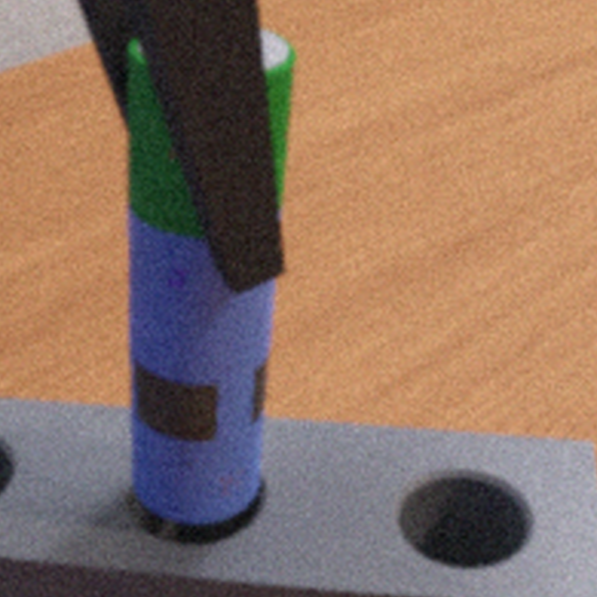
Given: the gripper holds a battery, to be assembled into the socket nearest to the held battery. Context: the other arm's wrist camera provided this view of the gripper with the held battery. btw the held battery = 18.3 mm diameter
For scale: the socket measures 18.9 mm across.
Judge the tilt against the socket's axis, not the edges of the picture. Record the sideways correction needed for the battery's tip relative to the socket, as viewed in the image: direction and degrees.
Right, 5°
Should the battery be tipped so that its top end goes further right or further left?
left
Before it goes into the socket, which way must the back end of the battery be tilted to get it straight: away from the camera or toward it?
The back end must be tilted 2° away from the camera.
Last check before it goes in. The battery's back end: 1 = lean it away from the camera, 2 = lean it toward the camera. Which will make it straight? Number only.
1
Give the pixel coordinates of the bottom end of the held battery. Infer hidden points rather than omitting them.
[195, 479]
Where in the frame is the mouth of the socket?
[196, 494]
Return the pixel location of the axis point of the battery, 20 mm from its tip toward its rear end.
[198, 369]
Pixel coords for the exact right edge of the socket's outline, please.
[260, 488]
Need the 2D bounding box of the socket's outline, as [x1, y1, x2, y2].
[132, 452, 260, 540]
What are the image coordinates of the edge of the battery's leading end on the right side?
[258, 477]
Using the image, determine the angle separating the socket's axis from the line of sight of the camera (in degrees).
47°
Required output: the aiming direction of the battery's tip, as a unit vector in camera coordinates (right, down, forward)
[-0.09, 0.74, 0.66]
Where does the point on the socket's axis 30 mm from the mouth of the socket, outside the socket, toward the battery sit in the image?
[181, 324]
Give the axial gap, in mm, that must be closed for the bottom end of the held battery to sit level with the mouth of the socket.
3 mm
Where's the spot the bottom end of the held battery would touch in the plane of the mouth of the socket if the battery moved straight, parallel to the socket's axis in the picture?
[196, 495]
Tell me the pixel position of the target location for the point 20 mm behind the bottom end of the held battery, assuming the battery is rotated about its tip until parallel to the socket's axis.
[185, 367]
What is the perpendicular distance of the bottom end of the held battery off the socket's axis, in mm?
0 mm
